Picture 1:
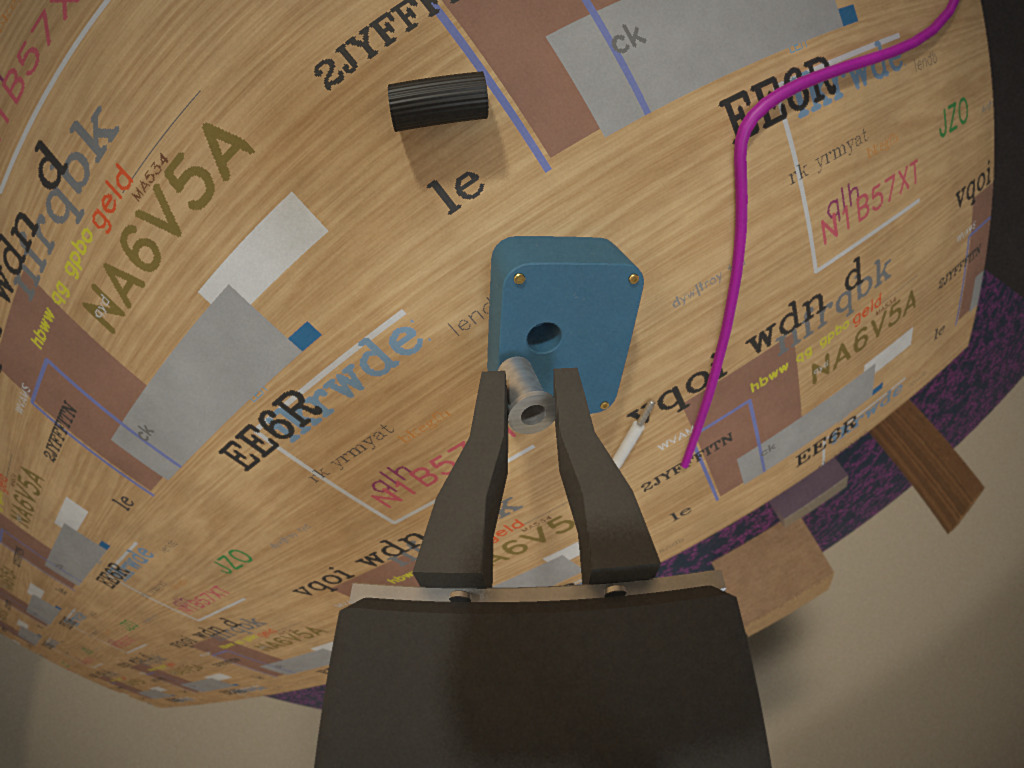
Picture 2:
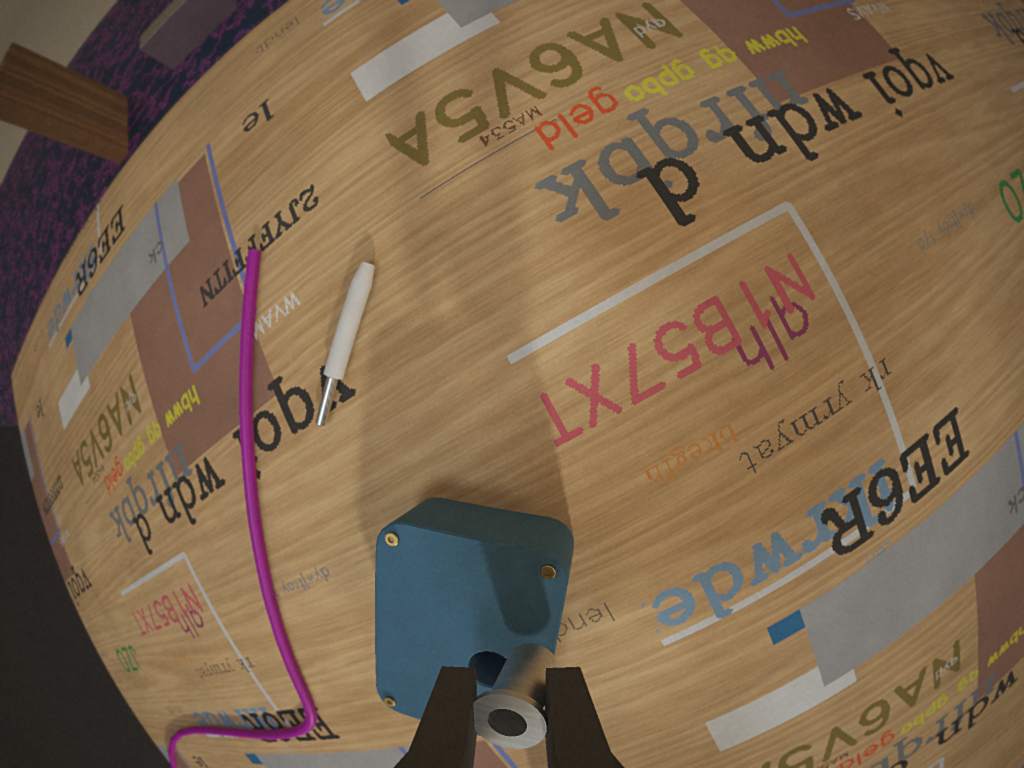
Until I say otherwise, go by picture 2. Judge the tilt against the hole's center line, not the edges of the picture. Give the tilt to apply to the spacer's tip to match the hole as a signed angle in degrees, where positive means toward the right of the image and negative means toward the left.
-4°
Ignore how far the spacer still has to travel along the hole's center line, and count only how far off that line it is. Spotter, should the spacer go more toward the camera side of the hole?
No
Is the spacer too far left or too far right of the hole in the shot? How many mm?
Right, 10.4 mm
